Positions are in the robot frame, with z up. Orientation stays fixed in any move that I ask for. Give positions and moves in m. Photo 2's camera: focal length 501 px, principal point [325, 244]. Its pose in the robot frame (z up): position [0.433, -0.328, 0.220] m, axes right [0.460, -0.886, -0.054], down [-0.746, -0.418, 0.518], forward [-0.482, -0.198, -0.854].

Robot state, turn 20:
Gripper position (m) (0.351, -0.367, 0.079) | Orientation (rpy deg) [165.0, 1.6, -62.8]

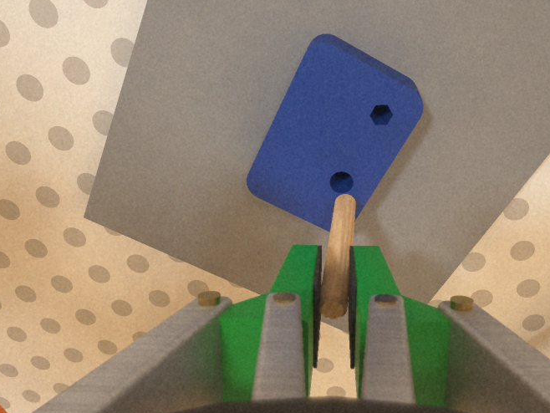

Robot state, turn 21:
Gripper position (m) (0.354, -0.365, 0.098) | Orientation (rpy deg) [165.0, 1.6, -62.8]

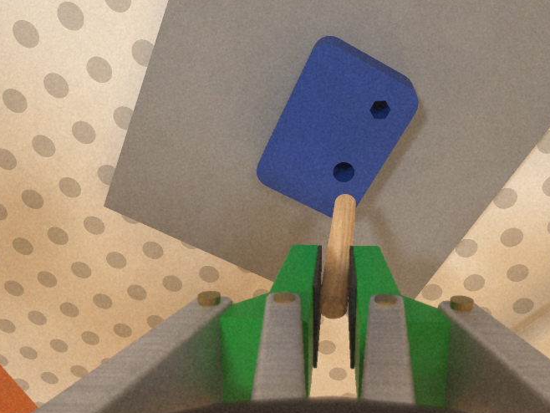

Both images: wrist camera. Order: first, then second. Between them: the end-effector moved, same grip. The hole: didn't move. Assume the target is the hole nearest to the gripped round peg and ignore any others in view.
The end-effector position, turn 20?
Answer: (0.351, -0.367, 0.079)
